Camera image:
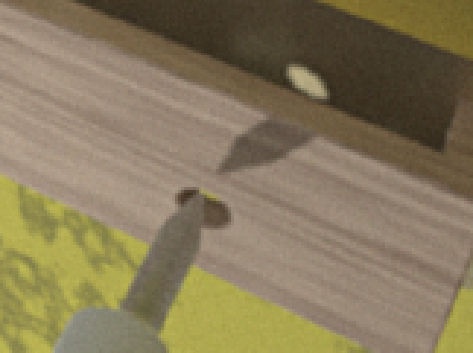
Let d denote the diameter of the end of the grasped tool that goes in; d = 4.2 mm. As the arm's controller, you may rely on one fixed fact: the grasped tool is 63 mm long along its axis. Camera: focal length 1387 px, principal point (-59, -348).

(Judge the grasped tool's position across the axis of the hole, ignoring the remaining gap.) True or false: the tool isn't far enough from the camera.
True
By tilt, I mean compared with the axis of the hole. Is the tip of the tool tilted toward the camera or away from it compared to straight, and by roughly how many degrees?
Away from the camera, 10°
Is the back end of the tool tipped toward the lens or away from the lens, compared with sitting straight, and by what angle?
Toward the lens, 10°
